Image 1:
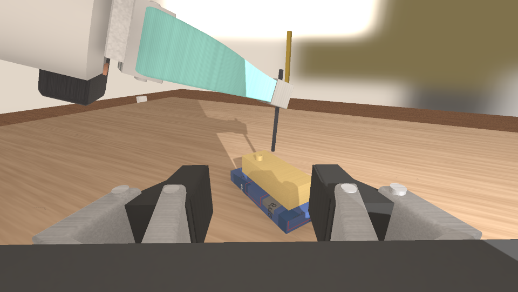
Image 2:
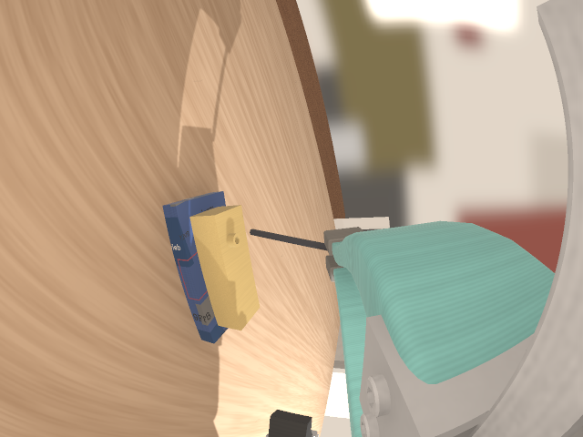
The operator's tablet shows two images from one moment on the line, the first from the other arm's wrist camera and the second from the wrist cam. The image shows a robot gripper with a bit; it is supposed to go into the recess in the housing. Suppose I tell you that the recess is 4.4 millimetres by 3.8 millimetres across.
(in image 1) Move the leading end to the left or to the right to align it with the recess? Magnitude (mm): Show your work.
Leading end at (272, 150), recess at (259, 154)
Gap along the axis ≈ 0.5 mm
Pushed straight in, it lands at (272, 151)
Its miss has a component of 13.3 px to the right
Scale that way ≈ 1.08 px/mm
Offset = 13.3 / 1.08 = 12.3 mm
So: 12.3 mm left
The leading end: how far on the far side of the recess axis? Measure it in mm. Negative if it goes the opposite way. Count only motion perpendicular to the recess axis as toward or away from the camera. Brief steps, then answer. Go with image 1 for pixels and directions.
Image 1: leading end at (272, 150), recess at (259, 154)
Image 2: leading end at (251, 231), recess at (237, 240)
Let g be the gap along the axis, d the offset away from image 1's camera, and s the offset to the right in image 1
s ≈ 12.3 mm
In image 1 it looks 3.8 mm out along the axis: 0.92 g + 0.4 d - 0.01 s = 3.8
In image 2 it looks -5.1 mm across the axis (down is positive): -0.96 d + 0.27 s = -5.1
Solving: g = 0.5 mm, d = 8.8 mm
So: 8.8
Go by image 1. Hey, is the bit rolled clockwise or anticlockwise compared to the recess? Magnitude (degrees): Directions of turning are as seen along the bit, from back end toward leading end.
Unclear from this view: somewhere between 52° clockwise and 6° anticlockwise. A closer look or another angle would help.
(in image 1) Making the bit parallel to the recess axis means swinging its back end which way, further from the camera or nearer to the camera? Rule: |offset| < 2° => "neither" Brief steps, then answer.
If it were straight, the bit would be seen about 68° from end-on
It's seen about 57° from end-on
Its back end leans 68 - 57 = 11° nearer to the camera, so its leading end points further from the camera
So: Further
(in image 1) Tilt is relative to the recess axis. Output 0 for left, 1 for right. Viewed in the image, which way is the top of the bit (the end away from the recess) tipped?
1
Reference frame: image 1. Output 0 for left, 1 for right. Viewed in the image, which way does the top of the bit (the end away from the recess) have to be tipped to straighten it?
0
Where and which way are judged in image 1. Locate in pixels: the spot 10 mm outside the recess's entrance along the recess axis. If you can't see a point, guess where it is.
(259, 144)
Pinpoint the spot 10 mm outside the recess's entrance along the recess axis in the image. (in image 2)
(253, 240)
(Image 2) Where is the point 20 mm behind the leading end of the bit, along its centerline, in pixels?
(282, 238)
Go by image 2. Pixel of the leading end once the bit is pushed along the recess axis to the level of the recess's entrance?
(250, 231)
